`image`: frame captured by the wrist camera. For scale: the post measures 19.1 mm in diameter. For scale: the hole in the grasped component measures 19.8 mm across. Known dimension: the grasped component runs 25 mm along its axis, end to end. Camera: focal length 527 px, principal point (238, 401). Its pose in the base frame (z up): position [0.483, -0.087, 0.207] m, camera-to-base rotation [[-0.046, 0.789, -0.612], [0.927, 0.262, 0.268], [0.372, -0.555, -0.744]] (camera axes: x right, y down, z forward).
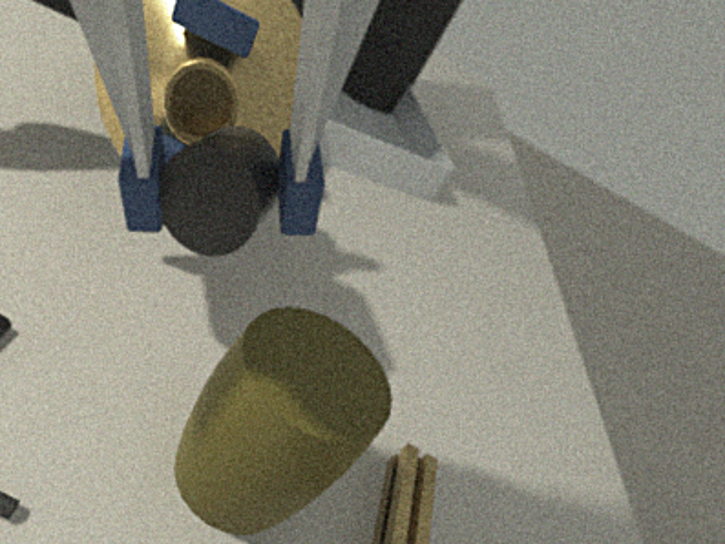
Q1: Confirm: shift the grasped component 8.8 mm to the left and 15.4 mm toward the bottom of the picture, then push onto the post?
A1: No. That move goes the wrong way. Swing the grasped component's rear end 16 degrees to the right, pivoting on its leading end. Move the grasped component 8.8 mm to the left and 15.4 mm toward the top of the picture. Then guide it straight on.

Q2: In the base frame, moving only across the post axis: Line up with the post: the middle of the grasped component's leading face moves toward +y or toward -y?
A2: -y

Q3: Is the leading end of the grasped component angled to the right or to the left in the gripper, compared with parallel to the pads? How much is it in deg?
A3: 16 degrees right

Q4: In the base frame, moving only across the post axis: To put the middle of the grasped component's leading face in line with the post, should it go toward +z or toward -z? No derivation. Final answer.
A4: +z

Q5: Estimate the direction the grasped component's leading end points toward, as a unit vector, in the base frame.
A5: [-0.94, 0.30, -0.17]

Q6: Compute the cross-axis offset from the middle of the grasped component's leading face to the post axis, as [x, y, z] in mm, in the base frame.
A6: [-3.7, -13.8, 10.4]

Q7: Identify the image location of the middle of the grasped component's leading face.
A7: (237, 177)

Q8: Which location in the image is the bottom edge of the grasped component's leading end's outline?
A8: (237, 223)

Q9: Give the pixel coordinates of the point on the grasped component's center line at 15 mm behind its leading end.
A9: (220, 191)

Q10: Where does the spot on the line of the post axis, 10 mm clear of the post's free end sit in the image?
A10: (200, 111)

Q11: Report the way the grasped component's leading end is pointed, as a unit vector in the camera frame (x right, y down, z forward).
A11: [0.26, -0.56, 0.78]

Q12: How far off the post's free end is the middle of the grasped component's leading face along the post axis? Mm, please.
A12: Hard to tell from nearly end-on: about 0 to 10 mm. A side view would help.

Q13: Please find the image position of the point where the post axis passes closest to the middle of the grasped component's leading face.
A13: (200, 109)

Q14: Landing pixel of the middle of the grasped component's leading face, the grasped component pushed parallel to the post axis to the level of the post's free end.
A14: (236, 172)

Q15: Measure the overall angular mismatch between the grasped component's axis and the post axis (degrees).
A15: 16
